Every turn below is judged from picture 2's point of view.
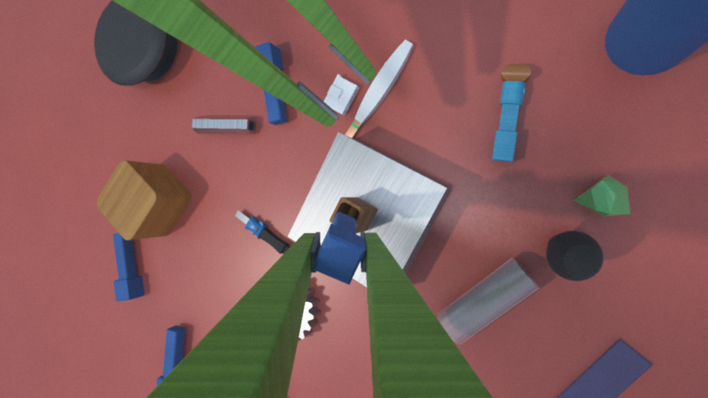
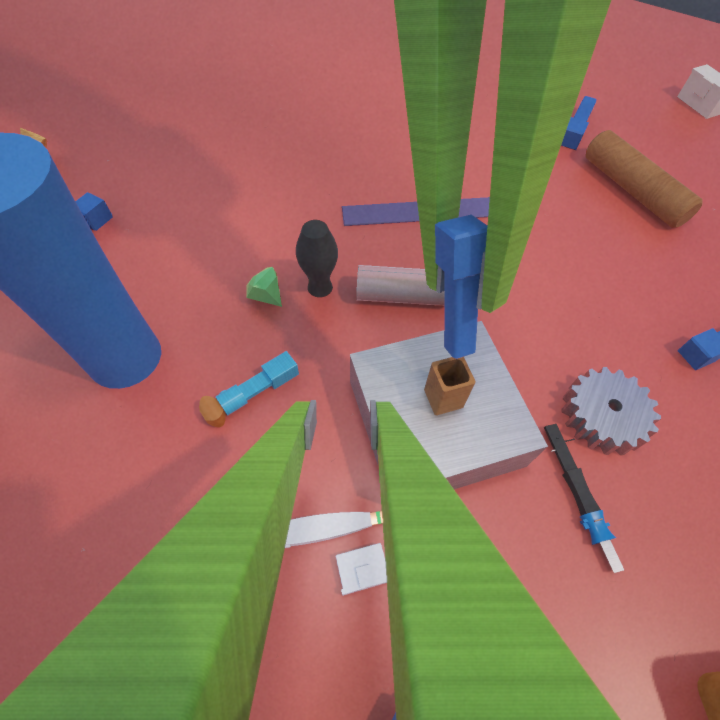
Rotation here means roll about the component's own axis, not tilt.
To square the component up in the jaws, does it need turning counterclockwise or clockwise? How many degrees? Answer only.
Counterclockwise, 24 degrees
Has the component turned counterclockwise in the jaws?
No
